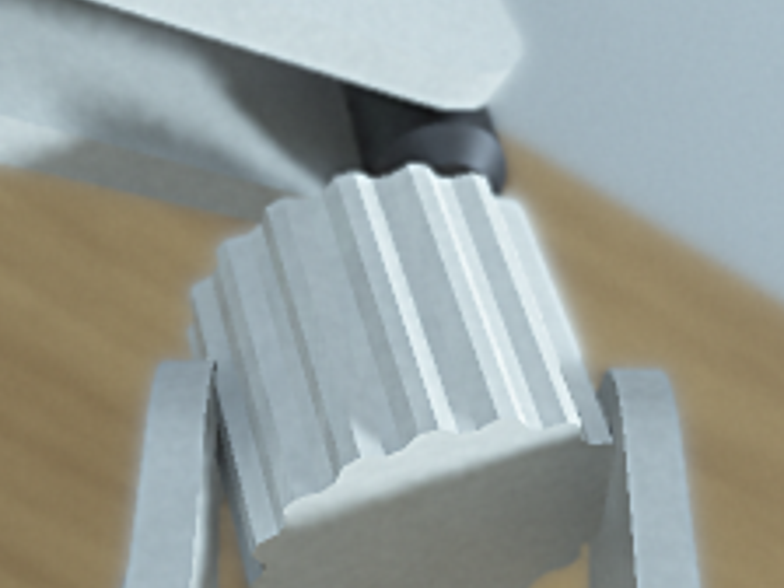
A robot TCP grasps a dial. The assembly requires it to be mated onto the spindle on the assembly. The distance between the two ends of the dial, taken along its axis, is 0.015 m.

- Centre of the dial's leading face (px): (362, 287)
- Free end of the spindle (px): (445, 198)
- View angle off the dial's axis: 55°
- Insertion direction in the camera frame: [-0.19, -0.61, 0.77]
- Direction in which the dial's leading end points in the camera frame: [-0.28, -0.73, 0.63]

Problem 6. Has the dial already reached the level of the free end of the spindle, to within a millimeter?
No
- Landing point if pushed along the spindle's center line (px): (343, 206)
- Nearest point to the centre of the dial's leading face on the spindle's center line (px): (468, 277)
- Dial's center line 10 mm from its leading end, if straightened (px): (394, 423)

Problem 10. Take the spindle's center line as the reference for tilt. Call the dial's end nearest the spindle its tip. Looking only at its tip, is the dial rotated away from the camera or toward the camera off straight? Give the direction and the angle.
Toward the camera, 11°

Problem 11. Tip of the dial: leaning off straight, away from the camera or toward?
Toward

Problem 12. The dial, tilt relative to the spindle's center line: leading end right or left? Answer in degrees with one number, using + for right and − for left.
-3

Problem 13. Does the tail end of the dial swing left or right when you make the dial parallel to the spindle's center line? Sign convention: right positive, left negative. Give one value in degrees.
-3

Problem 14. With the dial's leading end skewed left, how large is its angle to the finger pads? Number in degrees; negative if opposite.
15

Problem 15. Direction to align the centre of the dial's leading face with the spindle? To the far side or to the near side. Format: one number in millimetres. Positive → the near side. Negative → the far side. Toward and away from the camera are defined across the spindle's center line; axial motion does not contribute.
-1.4

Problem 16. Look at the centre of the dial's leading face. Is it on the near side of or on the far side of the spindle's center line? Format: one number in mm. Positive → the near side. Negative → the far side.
1.4
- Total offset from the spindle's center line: 5.8 mm
